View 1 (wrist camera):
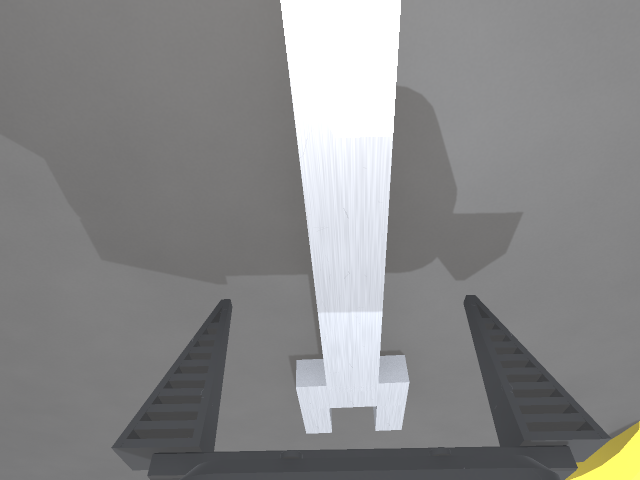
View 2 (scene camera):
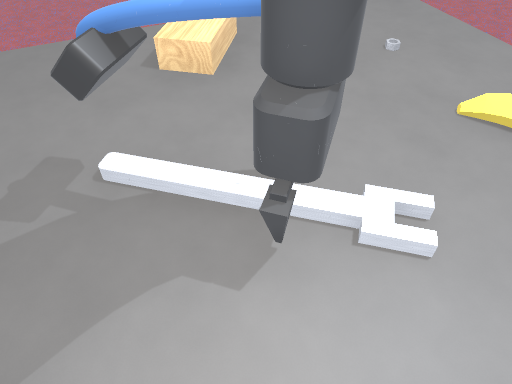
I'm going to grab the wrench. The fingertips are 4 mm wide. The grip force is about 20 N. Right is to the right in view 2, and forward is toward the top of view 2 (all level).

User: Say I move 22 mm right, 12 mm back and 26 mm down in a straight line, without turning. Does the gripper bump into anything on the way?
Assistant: Yes
